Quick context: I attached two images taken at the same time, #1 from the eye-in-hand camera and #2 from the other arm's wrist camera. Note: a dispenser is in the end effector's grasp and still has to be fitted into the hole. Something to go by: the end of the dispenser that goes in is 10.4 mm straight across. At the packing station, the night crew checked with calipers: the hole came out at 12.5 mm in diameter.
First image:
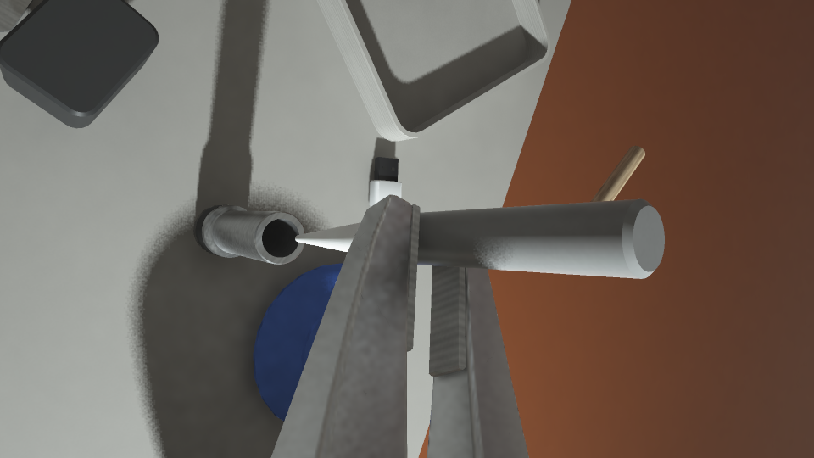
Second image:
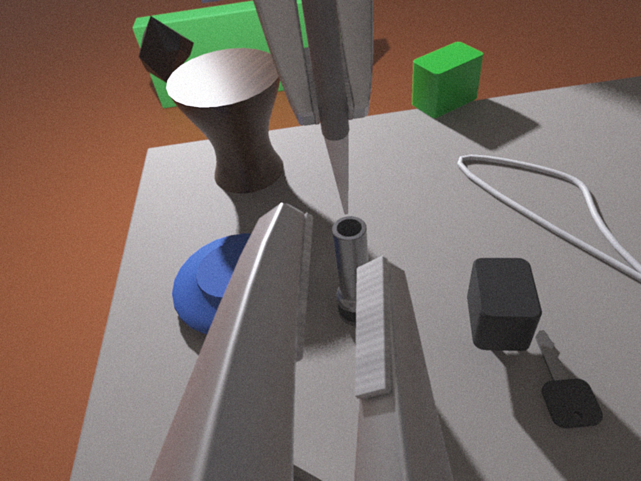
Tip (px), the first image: [298, 238]
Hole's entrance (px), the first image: [281, 238]
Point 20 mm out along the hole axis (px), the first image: [307, 241]
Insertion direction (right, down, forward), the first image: [-0.59, -0.02, 0.81]
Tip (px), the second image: [346, 212]
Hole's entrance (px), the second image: [349, 227]
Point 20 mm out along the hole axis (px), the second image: [346, 197]
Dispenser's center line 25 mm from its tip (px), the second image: [341, 174]
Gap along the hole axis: 11.0 mm
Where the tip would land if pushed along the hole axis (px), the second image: [347, 229]
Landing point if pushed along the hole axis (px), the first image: [284, 236]
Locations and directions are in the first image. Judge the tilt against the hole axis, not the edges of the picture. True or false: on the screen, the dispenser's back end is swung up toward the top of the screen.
True
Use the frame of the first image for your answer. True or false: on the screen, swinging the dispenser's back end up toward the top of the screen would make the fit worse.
True
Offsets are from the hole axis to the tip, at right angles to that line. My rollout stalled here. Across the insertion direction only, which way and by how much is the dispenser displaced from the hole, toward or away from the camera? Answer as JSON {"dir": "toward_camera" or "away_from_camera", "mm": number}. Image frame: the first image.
{"dir": "away_from_camera", "mm": 1.1}
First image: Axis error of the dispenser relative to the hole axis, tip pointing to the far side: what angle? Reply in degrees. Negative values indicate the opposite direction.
-3
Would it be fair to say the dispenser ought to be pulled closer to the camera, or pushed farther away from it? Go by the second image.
pushed
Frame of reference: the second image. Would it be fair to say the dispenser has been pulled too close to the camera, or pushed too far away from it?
pulled
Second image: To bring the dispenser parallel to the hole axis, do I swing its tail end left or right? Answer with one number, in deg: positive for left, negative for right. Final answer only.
-1
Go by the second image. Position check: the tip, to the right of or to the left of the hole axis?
Left
